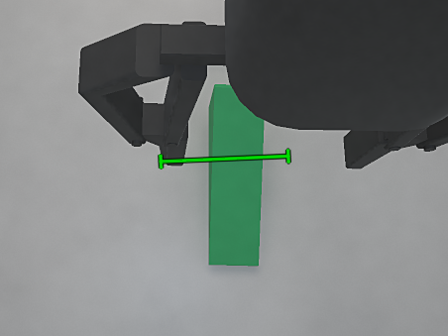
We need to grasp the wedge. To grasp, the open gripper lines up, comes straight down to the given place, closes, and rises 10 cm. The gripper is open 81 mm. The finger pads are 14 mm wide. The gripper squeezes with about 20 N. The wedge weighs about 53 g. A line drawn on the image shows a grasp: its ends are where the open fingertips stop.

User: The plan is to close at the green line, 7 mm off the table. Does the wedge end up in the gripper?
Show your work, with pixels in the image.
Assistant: Open fingertips: (160, 161) and (288, 156)
Way in: clear.
The fingers overlap it by 18 mm from their tips.
Width at the pads: 30 mm
Once gripped, the pads press on it head-on.
Weight: about 53 g
Center of mass: (234, 156), 0 mm horizontally from the middle of where it's gripped
The pads can hold that.
Answer: Yes
